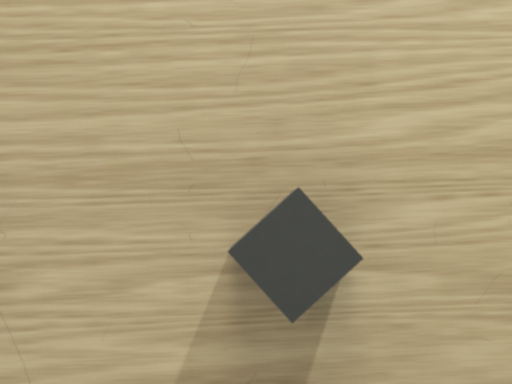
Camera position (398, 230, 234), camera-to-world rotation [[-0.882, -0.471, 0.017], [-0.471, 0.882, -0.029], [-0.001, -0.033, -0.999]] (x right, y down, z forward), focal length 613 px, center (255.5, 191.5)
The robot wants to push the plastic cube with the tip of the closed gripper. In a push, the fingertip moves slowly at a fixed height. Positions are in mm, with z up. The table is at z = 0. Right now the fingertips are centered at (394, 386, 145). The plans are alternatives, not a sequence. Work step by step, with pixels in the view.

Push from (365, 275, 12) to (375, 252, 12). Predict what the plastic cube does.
Center of mass: (292, 251)
Path: (278, 364) to (285, 294)
Looking along the push, its line passes 1 mm left of the center of mass.
That leaves almost no lever to turn it.
Answer: It slides along with almost no turn.

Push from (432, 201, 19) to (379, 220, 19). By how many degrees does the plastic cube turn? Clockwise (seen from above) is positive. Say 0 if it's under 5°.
Center of mass: (292, 251)
Path: (209, 94) to (316, 211)
Looking along the push, its line passes 16 mm left of the center of mass.
Pushing on the left turns it clockwise.
Answer: 34

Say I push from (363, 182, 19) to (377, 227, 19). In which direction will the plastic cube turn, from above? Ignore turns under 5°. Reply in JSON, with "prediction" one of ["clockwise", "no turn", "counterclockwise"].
Center of mass: (292, 251)
Path: (408, 138) to (313, 232)
The line of the push goes through the center of mass.
That leaves almost no lever to turn it.
Answer: {"prediction": "no turn"}

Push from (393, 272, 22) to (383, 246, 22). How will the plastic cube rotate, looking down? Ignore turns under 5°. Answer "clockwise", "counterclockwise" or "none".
Center of mass: (292, 251)
Path: (212, 327) to (272, 272)
The line of the push goes through the center of mass.
That leaves almost no lever to turn it.
Answer: none
